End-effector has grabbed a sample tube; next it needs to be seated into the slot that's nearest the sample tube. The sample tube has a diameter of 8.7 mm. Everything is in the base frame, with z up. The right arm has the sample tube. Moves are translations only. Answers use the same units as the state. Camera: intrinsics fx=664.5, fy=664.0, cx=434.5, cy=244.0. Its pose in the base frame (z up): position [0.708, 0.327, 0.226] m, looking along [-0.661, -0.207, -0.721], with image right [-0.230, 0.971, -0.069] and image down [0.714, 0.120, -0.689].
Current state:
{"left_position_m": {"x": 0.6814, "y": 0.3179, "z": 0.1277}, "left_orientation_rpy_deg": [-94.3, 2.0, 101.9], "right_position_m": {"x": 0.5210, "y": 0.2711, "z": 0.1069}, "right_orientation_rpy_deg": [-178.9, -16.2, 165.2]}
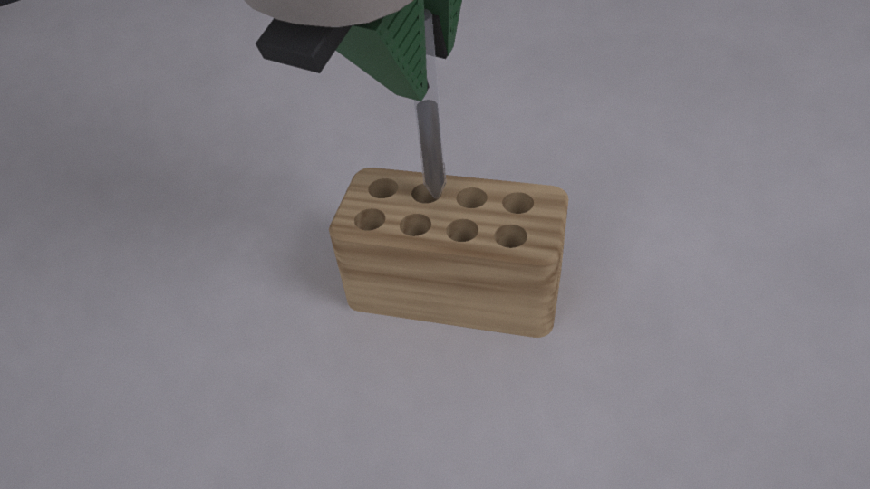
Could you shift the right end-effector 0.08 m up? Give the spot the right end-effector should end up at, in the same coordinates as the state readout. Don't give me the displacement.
{"x": 0.5210, "y": 0.2711, "z": 0.1869}
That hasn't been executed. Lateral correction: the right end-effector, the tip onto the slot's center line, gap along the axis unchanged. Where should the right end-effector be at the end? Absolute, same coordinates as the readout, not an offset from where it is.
{"x": 0.5191, "y": 0.2667, "z": 0.1069}
